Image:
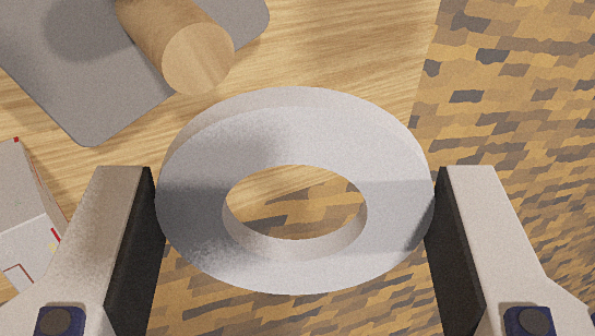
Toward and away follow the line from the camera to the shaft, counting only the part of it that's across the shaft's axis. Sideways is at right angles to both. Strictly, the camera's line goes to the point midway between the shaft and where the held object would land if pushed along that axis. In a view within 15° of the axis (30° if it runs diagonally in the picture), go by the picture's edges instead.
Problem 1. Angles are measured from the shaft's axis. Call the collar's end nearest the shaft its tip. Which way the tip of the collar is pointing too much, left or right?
It points too much to the right.

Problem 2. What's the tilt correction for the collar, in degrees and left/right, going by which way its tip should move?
28.1° left

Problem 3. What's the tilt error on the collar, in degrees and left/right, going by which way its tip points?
28.1° right

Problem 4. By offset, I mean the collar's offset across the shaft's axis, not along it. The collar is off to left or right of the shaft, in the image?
Left

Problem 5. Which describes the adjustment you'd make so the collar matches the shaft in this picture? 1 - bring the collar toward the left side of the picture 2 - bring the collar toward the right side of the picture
2

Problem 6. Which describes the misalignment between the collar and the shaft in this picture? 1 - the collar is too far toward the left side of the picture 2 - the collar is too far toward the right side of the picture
1

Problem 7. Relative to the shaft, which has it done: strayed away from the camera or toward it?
away

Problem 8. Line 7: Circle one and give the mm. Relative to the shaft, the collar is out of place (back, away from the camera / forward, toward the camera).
Back, away from the camera, 3.1 mm
